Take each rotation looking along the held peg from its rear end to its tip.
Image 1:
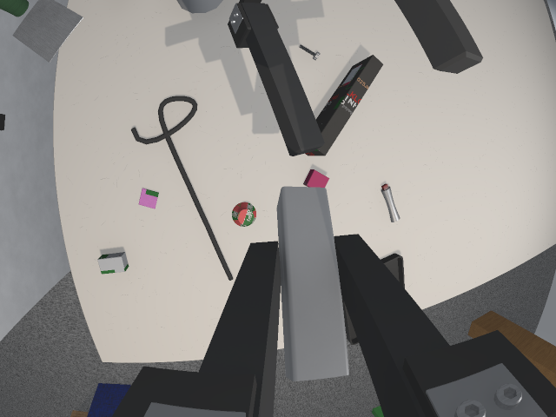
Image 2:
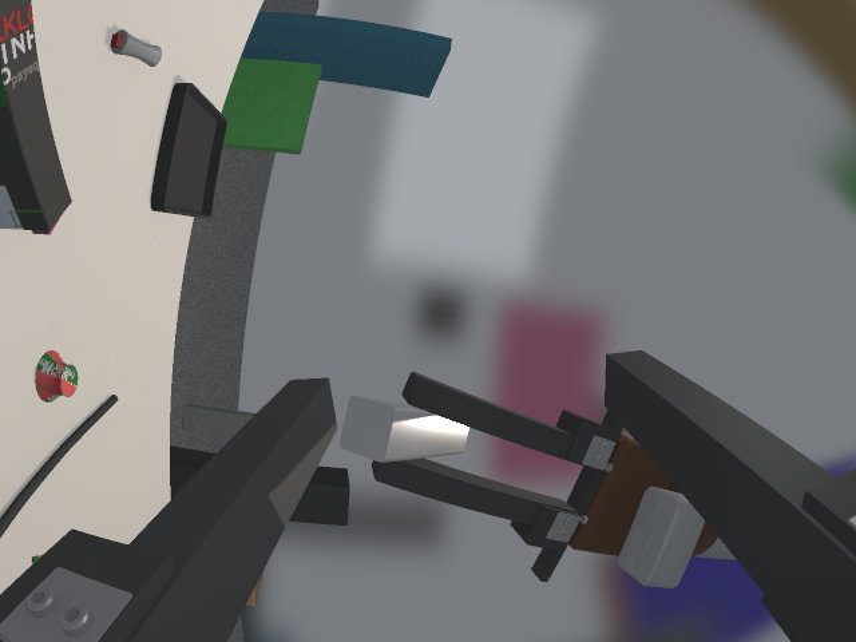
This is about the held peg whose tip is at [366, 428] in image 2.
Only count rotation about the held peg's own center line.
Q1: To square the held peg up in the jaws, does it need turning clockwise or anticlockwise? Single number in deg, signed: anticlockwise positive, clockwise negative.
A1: 11.4
